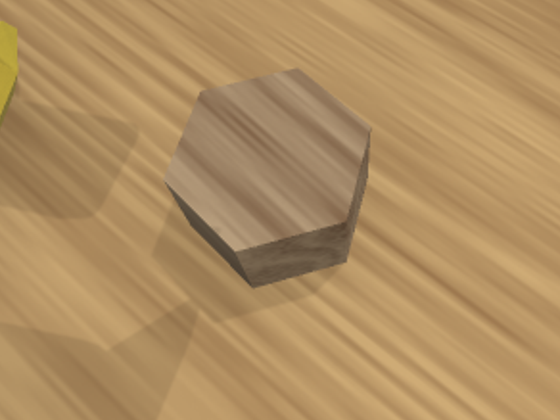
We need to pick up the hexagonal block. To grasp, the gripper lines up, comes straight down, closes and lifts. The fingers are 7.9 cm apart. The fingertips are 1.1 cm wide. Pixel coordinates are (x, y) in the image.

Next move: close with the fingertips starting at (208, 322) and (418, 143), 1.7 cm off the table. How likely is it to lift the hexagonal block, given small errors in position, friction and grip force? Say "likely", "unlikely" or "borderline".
borderline
